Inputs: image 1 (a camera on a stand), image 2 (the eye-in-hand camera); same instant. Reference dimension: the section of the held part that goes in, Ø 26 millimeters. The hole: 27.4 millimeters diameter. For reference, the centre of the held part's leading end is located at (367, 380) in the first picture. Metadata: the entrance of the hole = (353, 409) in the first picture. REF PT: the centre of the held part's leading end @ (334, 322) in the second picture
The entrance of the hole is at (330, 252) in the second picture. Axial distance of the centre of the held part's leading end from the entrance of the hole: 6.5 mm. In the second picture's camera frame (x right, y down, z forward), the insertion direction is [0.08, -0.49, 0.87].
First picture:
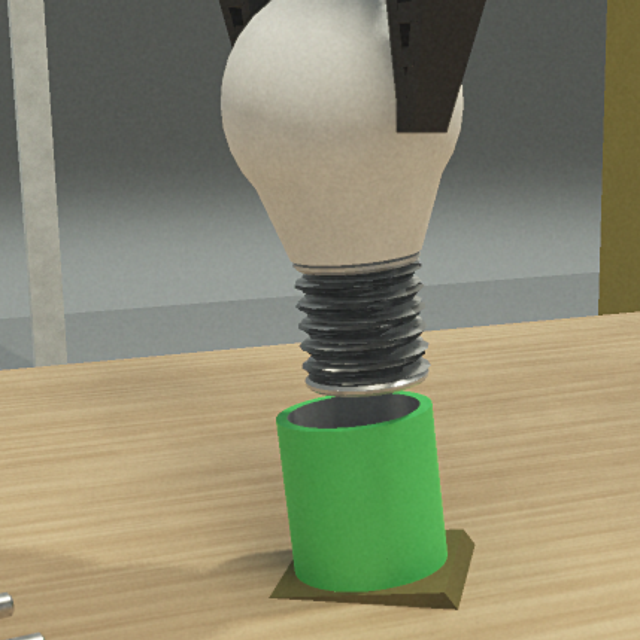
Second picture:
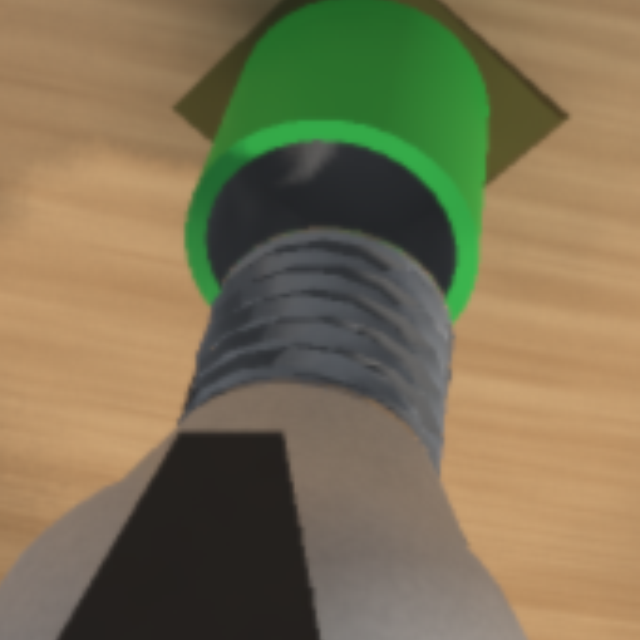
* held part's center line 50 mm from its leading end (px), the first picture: (344, 130)
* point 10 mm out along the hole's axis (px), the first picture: (348, 362)
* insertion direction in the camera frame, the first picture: [0.11, 0.97, 0.20]
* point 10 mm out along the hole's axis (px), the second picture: (318, 304)
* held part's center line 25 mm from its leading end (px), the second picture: (301, 484)
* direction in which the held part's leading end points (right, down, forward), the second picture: [0.08, -0.52, 0.85]
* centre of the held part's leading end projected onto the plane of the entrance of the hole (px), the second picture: (341, 288)
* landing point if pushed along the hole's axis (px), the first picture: (371, 411)
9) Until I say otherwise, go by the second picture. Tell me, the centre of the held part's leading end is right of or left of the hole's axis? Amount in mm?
right, 2.0 mm
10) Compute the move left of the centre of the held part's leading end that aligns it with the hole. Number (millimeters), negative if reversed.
2.0
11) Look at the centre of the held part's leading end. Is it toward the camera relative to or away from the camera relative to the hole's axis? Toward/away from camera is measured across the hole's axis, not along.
away
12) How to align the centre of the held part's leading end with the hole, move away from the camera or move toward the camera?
toward
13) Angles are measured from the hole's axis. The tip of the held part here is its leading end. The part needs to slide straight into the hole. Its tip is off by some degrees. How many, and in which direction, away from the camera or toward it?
2.1 degrees, toward the camera.
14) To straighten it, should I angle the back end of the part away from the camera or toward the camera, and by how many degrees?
Toward the camera, 2.1 degrees
